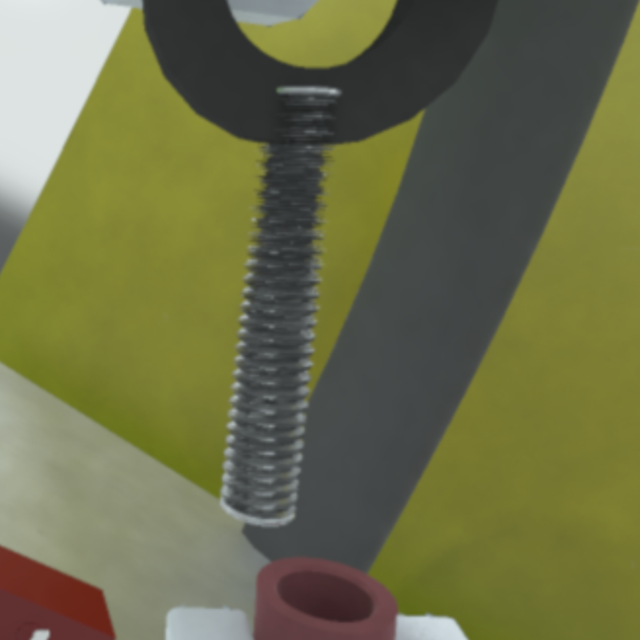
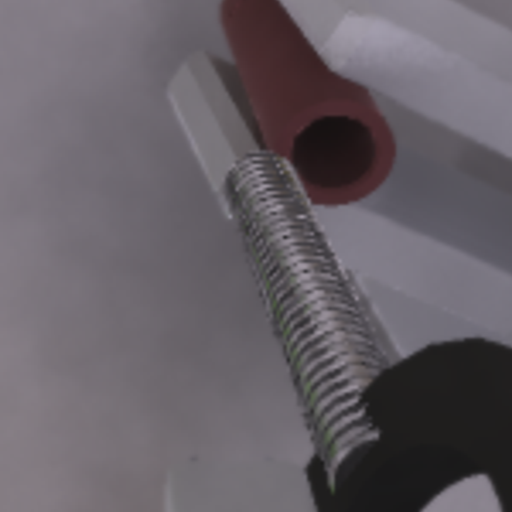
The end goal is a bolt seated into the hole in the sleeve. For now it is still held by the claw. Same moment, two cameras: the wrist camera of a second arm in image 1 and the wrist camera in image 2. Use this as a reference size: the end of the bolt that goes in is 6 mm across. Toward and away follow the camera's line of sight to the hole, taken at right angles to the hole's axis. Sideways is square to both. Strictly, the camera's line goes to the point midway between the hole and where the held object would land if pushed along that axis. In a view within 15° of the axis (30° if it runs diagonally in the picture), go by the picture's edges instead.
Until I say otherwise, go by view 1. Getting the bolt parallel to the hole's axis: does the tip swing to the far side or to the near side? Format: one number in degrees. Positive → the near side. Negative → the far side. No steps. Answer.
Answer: -1.2
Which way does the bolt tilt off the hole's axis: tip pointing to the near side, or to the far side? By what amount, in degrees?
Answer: Near side, 1.2°
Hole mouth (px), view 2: x=334, y=154
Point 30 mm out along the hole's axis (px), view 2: x=456, y=411
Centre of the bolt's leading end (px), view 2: x=259, y=182
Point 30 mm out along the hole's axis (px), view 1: x=355, y=180
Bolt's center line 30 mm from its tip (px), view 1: x=297, y=130
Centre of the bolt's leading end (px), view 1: x=256, y=509
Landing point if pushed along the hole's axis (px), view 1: x=254, y=551
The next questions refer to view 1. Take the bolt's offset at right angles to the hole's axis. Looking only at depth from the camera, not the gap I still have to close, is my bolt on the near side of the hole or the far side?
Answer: It's on the far side.
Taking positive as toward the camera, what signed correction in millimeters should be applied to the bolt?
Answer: +4 mm
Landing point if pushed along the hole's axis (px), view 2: x=251, y=159
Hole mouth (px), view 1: x=324, y=591
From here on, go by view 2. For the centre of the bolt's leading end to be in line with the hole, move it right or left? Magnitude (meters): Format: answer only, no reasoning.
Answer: Right, 0.006 m
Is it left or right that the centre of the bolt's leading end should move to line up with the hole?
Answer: Right
